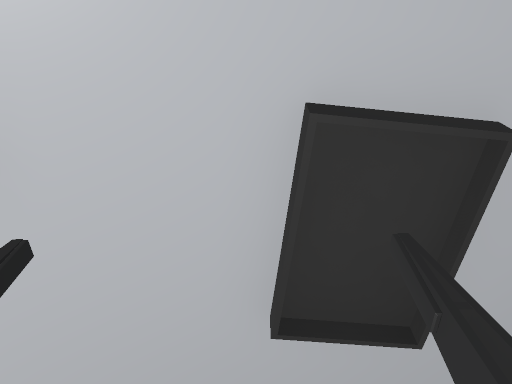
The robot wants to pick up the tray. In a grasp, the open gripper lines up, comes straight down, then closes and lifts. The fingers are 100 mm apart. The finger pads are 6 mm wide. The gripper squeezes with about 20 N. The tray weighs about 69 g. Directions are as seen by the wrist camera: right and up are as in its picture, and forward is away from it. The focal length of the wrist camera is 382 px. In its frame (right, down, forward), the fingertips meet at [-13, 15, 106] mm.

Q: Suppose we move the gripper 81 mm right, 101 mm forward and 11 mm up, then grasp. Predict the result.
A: A finger hits the tray on the way in.

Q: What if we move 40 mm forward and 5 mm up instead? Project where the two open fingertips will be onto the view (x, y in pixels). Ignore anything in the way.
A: [93, 218] and [353, 214]
